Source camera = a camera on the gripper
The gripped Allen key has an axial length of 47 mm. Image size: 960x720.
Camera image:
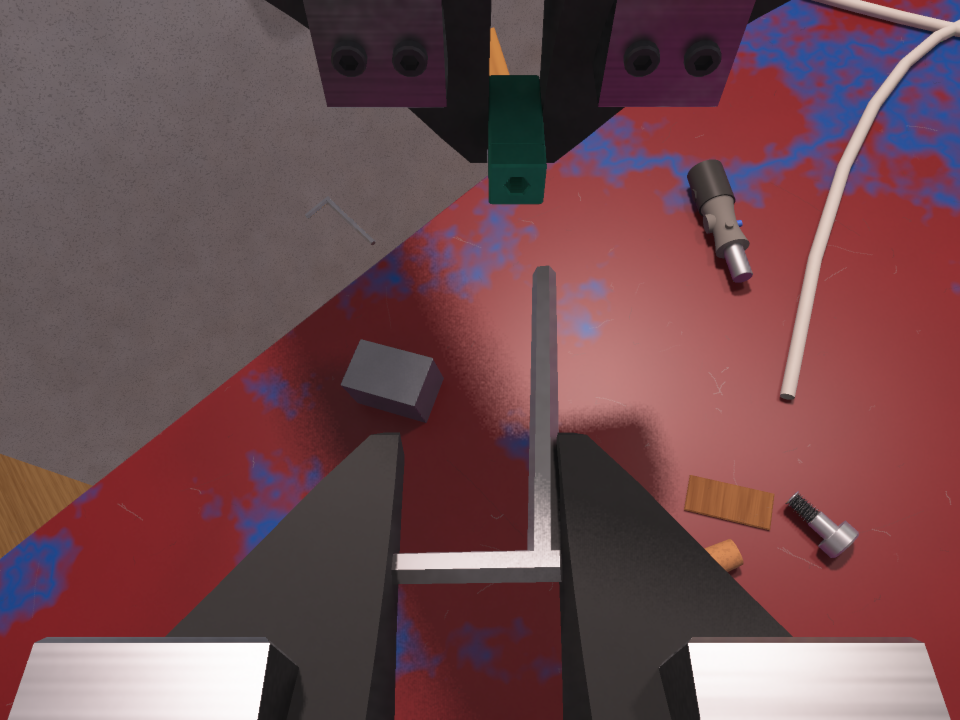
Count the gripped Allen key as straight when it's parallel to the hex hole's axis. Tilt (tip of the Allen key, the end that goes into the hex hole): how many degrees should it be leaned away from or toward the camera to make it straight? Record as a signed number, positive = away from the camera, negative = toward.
-9.1°
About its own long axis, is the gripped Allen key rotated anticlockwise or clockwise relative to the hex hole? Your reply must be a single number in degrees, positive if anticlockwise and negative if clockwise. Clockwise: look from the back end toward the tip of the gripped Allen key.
10.4
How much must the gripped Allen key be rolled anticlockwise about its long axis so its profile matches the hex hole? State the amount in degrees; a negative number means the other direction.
-10.4
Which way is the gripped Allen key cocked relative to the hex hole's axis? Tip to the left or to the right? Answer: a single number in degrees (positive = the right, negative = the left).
2.9
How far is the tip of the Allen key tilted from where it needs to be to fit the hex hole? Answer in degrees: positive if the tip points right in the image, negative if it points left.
+2.9°
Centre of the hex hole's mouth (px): x=517, y=186
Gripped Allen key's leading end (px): x=544, y=272
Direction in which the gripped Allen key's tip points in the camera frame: [0.07, -0.73, 0.68]
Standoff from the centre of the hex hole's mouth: 19.1 mm
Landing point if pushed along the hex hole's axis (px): x=537, y=182
